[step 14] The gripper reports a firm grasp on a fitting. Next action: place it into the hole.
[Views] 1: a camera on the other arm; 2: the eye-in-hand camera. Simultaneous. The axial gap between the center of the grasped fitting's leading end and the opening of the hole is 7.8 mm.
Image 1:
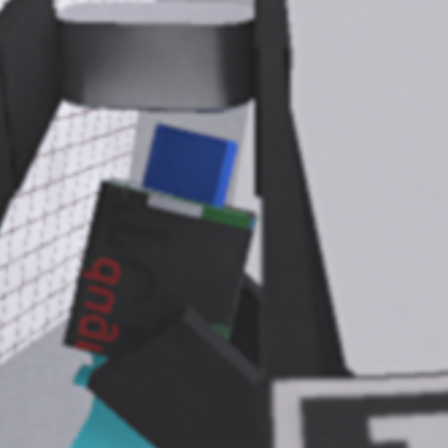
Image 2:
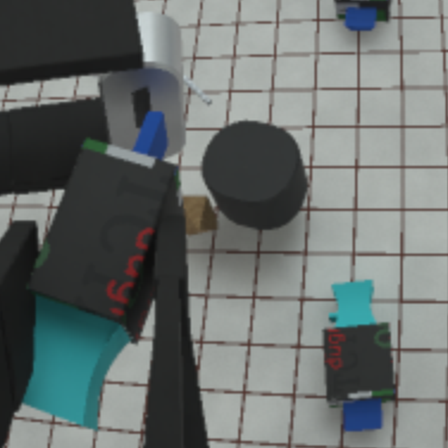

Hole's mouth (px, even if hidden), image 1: [172, 97]
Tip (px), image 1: [197, 132]
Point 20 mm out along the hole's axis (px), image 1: [174, 198]
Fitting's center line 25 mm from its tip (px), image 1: [166, 259]
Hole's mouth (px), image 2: [142, 110]
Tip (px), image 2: [158, 125]
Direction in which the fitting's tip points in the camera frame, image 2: [0.32, -0.89, 0.32]
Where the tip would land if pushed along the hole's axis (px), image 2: [157, 97]
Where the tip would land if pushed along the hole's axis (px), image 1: [196, 92]
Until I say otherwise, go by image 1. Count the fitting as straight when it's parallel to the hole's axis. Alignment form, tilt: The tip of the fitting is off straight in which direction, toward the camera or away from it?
The tip is off straight by 20° away from the camera.
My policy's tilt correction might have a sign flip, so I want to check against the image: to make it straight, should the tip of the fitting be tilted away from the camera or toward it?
The tip should be tilted toward the camera.
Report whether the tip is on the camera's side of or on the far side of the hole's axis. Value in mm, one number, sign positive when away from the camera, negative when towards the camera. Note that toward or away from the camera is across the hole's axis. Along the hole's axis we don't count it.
+3
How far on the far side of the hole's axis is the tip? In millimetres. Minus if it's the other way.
+3
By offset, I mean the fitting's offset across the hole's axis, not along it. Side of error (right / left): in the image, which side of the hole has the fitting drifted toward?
Right
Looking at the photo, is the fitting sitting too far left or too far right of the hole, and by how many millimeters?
Too far right, 5 mm
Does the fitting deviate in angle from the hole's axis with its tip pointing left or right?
Right
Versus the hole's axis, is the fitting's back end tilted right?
No
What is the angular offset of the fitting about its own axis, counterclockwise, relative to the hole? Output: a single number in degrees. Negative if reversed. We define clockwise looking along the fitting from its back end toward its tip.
-1
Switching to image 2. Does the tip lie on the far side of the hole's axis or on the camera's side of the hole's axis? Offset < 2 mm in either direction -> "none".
Camera's side
